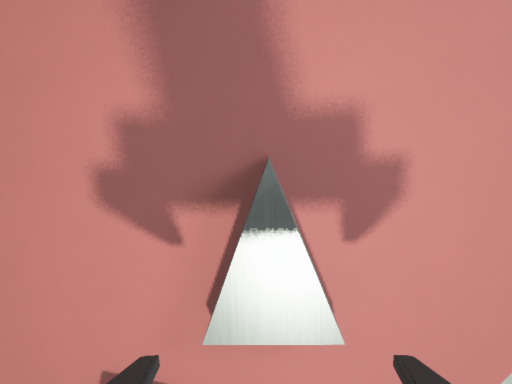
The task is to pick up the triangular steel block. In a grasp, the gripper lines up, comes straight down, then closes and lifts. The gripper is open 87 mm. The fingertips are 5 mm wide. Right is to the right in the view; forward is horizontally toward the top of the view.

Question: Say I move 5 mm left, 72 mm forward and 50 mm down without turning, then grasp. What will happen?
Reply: It slips out of the fingers as they lift.

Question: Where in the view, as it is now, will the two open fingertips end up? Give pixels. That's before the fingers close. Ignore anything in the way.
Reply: (176, 159) and (354, 153)
